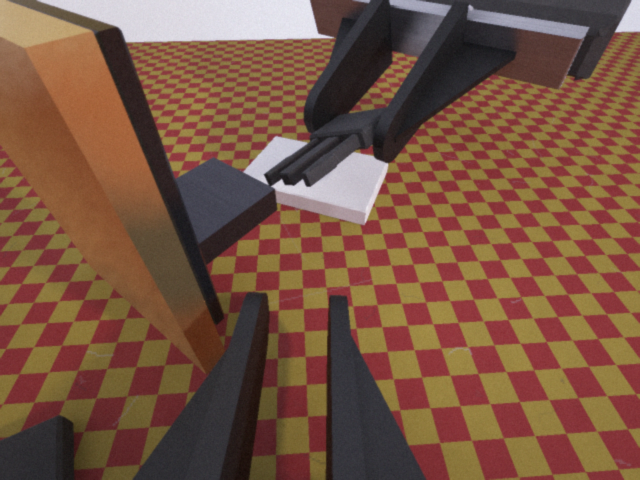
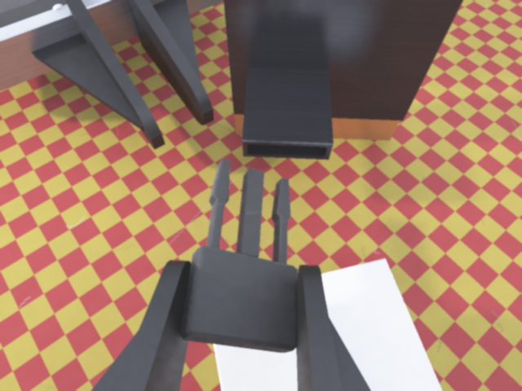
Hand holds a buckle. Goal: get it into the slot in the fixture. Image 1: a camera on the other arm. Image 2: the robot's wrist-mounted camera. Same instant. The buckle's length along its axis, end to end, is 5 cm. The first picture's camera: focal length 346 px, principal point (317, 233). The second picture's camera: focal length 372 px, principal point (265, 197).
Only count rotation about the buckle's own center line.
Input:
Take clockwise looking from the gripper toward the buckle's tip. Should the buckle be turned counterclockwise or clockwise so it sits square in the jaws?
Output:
counterclockwise

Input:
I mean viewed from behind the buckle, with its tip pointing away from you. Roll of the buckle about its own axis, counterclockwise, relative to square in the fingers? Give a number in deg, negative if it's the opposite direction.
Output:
-25

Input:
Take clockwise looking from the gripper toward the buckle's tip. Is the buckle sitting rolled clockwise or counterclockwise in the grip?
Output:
clockwise

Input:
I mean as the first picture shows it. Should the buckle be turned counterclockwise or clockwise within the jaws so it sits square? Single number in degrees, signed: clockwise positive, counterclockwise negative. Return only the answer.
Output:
+25
